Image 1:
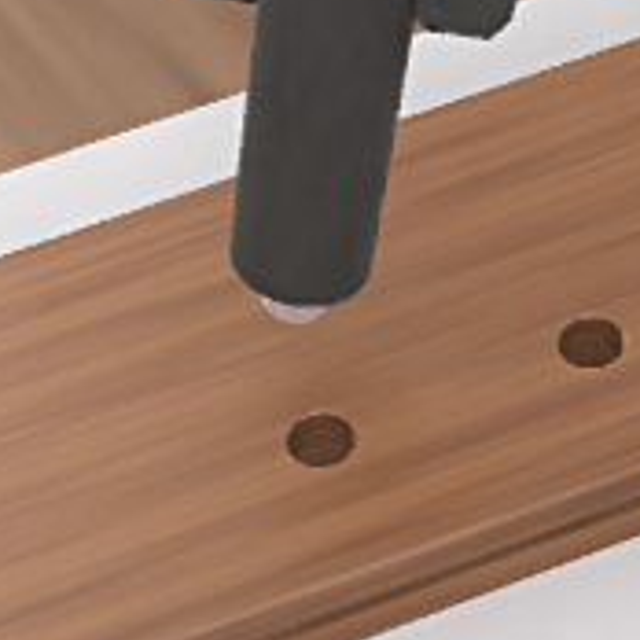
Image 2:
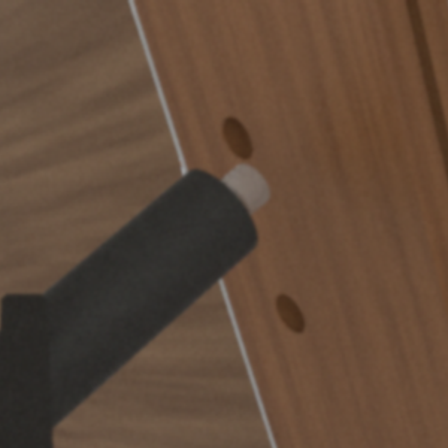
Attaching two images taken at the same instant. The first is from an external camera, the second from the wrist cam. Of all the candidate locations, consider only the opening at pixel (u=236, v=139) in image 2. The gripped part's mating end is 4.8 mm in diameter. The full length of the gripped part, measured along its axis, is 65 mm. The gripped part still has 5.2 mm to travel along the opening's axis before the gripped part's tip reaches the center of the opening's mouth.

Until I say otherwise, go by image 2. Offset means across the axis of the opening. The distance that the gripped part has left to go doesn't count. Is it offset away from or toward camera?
Toward
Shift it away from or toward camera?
Away
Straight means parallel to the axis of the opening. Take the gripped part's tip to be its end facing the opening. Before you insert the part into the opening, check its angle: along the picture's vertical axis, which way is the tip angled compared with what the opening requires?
Up
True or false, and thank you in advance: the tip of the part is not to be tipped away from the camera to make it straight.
False
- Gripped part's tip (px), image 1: (294, 301)
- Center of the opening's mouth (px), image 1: (321, 439)
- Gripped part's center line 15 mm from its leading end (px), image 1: (315, 155)
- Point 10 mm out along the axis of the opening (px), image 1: (308, 353)
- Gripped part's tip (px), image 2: (253, 181)
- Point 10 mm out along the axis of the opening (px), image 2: (164, 178)
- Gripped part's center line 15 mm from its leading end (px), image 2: (149, 272)
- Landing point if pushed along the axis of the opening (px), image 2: (291, 160)
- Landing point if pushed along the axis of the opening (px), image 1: (301, 345)
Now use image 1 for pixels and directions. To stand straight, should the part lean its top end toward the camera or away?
toward
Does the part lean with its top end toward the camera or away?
away
